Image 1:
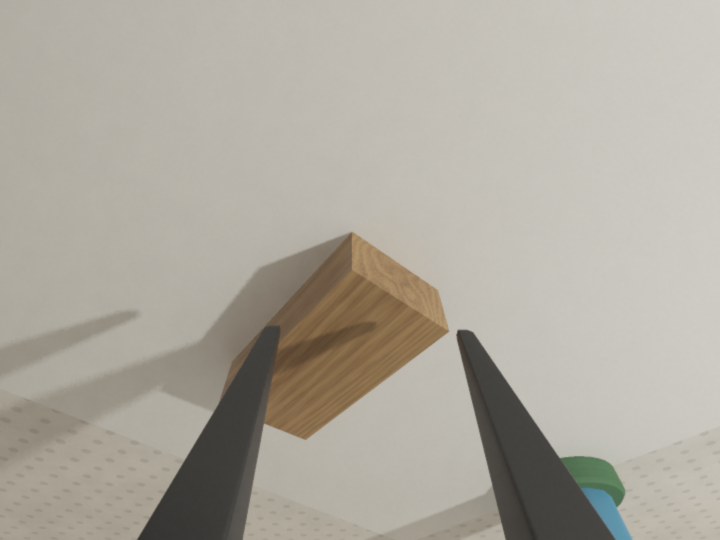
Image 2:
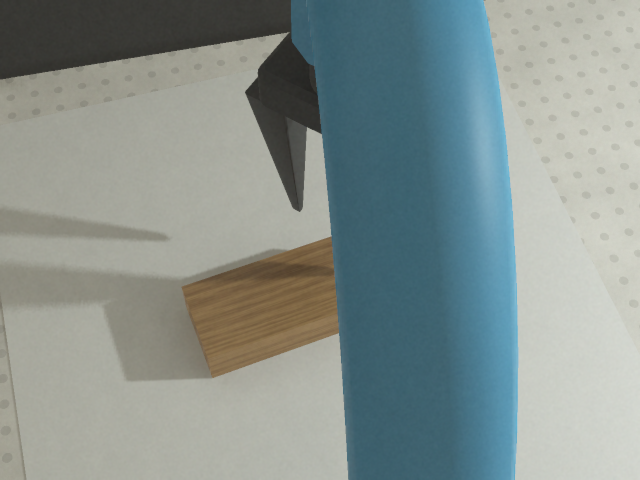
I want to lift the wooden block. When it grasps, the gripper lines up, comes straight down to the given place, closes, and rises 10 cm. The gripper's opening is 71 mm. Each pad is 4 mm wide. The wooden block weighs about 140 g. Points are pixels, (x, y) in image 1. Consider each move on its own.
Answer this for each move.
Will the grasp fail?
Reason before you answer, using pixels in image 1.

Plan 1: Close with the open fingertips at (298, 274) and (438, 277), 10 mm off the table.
Way in: clear.
The fingers overlap it by 22 mm from their tips.
They meet a corner or a slope.
That's too steep for friction to hold.
Answer: Yes

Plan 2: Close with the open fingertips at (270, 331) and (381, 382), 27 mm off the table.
Way in: clear.
The fingers overlap it by 5 mm from their tips.
Width at the pads: 60 mm
Once gripped, the pads press on it head-on.
Weight: about 140 g
Center of mass: (325, 348), 5 mm horizontally from the middle of where it's gripped
The pads can hold that.
Answer: No

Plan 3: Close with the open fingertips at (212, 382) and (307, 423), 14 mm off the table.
Way in: clear.
Between the pads: nothing. They close 5 mm to the side of it.
Answer: Yes

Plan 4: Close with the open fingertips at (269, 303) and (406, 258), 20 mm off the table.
Way in: clear.
The fingers overlap it by 12 mm from their tips.
They meet a corner or a slope.
That's too steep for friction to hold.
Answer: Yes

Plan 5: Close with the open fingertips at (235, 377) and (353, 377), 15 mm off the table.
Way in: a finger hits the wooden block at (353, 401).
Answer: Yes

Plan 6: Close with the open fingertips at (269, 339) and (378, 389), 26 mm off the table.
Way in: clear.
The fingers overlap it by 6 mm from their tips.
Width at the pads: 60 mm
Once gripped, the pads press on it head-on.
Weight: about 140 g
Center of mass: (325, 348), 3 mm horizontally from the middle of where it's gripped
The pads can hold that.
Answer: No
